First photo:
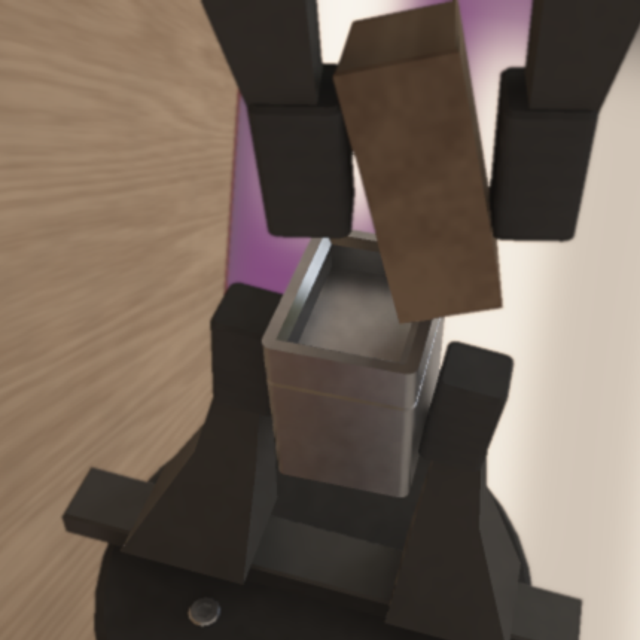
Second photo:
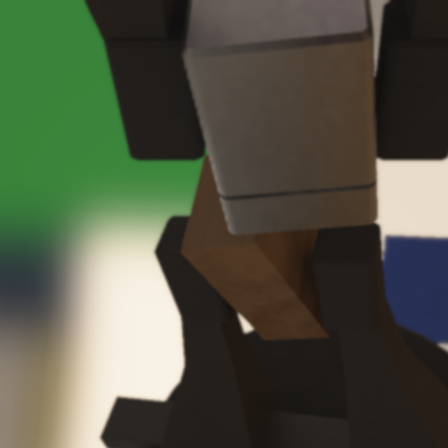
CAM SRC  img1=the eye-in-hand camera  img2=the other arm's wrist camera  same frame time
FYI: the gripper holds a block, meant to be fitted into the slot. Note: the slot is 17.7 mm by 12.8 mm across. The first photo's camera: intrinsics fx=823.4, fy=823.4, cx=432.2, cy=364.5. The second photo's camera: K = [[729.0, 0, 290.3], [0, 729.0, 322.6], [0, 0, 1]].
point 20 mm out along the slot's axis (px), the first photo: (363, 143)

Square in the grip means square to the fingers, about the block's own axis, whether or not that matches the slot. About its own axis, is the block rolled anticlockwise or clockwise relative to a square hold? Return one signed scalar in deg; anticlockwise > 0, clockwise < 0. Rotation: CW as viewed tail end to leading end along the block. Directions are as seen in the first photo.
-1
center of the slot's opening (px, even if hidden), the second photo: (301, 163)
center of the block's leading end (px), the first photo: (451, 277)
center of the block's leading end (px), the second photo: (228, 195)
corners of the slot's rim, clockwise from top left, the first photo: (330, 238), (431, 255), (399, 356), (286, 335)
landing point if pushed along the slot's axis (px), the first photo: (448, 307)
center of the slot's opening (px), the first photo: (362, 293)

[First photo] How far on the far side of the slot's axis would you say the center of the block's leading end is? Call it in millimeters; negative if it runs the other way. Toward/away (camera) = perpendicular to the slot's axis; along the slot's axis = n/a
-2

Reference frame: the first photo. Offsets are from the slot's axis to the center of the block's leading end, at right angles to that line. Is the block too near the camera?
Yes

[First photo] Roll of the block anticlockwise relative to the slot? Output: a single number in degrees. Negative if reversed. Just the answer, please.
11

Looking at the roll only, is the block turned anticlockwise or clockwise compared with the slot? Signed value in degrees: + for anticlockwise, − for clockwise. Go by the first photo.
11

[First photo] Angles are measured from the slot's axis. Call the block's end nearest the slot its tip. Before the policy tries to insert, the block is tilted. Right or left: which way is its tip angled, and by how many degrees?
Right, 15 degrees
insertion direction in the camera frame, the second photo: [-0.11, -0.58, -0.80]
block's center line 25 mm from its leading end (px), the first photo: (403, 52)
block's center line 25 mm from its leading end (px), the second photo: (299, 289)

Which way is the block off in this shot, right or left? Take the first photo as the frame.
It's off to the right.

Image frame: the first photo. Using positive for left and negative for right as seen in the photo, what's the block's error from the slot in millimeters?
-10 mm
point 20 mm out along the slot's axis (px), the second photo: (315, 267)

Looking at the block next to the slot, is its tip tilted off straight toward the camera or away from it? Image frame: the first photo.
Its tip is tilted off toward the camera.

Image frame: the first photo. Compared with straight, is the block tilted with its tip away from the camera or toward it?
It's tilted with its tip toward the camera.
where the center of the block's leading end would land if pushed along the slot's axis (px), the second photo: (221, 169)
